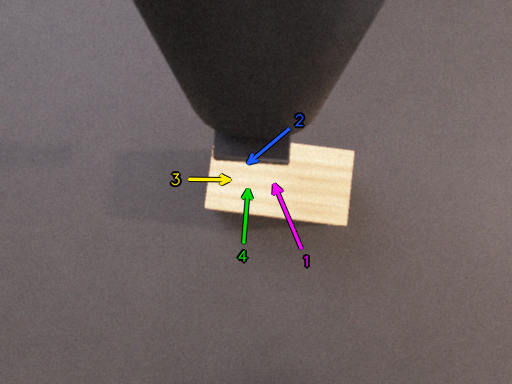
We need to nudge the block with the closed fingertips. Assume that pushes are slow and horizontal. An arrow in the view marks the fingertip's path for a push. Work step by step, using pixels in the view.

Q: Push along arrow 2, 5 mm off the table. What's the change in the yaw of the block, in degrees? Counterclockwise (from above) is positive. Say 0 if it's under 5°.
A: Center of mass: (277, 183)
Path: (288, 129) to (248, 162)
Looking along the push, its line passes 33 mm right of the center of mass.
Pushing on the right turns it counterclockwise.
Answer: 27
